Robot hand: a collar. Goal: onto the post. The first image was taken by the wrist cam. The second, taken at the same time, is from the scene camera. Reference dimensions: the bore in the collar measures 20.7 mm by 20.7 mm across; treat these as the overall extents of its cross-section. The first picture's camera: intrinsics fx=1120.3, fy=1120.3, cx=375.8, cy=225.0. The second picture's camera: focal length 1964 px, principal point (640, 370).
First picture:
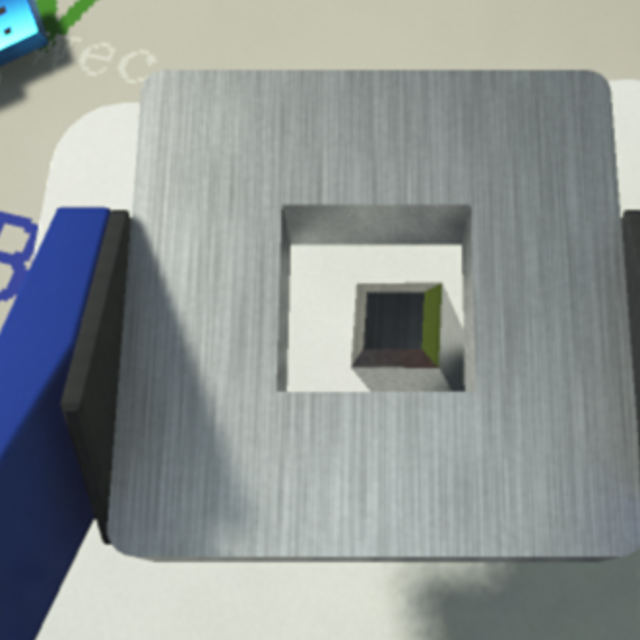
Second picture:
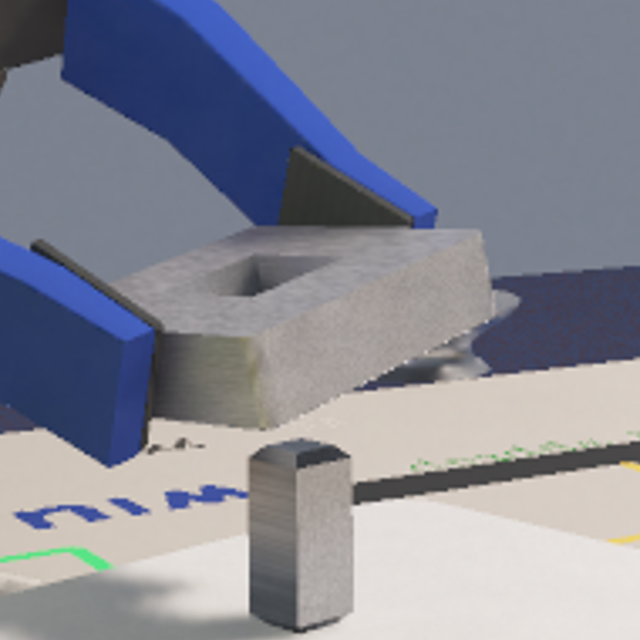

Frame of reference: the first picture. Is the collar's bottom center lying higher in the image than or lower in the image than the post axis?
lower

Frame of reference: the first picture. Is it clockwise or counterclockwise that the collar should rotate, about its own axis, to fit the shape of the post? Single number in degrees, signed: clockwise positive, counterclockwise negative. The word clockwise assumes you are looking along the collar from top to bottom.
3

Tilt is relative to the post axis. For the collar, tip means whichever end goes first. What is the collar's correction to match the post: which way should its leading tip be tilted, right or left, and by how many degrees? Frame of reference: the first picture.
Right, 12 degrees

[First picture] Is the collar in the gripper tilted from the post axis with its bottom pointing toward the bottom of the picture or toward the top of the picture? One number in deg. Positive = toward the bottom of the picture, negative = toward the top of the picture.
-4

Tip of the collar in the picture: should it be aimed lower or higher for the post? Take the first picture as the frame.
lower
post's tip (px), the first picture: (393, 320)
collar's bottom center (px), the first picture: (376, 327)
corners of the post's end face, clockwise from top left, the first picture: (366, 292), (424, 291), (421, 348), (362, 348)
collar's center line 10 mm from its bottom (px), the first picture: (376, 305)
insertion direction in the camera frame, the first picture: [0.20, 0.38, 0.90]
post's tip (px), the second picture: (299, 445)
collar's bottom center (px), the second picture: (272, 360)
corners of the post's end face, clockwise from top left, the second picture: (264, 445), (301, 437), (334, 445), (297, 453)
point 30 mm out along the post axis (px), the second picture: (296, 259)
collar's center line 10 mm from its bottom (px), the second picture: (259, 300)
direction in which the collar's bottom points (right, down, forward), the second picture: [0.15, 0.94, 0.30]
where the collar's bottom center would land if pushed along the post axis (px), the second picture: (274, 441)
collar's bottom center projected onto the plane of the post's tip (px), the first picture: (397, 358)

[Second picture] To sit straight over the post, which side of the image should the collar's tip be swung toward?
Left

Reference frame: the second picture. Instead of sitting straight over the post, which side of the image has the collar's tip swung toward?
Right

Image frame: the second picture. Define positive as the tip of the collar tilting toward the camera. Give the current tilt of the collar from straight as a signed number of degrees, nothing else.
-6

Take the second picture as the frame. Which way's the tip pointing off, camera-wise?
Away from the camera.
